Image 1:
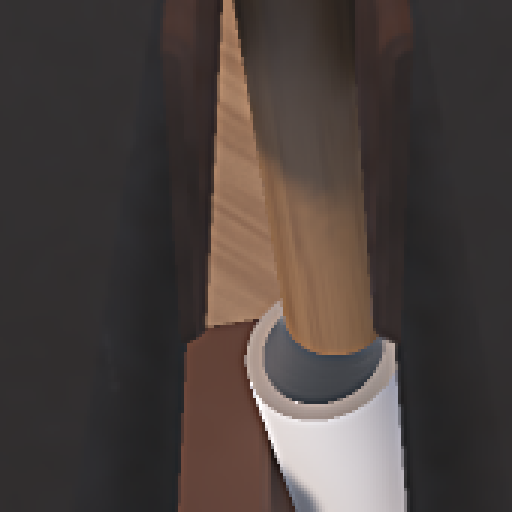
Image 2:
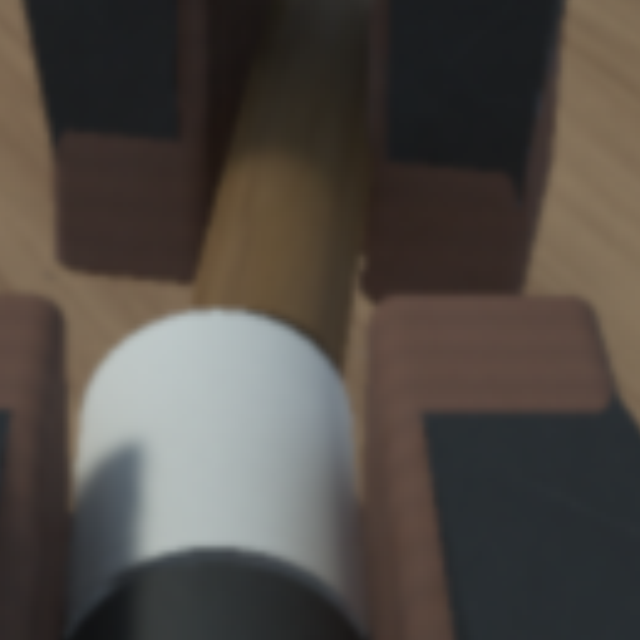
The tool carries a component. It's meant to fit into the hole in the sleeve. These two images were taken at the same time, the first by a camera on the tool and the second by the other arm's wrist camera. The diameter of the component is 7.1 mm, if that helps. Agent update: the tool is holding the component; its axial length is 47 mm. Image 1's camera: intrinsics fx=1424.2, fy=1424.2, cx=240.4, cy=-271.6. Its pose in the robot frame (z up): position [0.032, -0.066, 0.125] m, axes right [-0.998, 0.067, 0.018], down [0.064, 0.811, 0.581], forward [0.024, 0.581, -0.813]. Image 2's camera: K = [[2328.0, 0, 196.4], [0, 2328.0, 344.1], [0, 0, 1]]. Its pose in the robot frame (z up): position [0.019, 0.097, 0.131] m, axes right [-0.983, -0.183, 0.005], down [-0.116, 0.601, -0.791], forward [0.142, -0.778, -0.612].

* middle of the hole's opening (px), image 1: (323, 348)
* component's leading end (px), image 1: (336, 310)
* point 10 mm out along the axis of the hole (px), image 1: (290, 246)
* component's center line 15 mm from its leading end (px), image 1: (313, 145)
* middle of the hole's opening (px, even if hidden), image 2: (216, 429)
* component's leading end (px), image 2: (256, 385)
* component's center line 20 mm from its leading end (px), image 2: (298, 176)
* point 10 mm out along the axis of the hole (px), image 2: (216, 309)
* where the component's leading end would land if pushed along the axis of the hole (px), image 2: (257, 429)
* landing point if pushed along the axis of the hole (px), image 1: (347, 344)

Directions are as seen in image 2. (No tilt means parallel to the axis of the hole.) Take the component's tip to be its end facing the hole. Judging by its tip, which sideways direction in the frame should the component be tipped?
Right

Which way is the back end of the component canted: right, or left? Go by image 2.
It's canted right.

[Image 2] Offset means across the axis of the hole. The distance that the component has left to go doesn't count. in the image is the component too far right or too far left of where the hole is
too far right
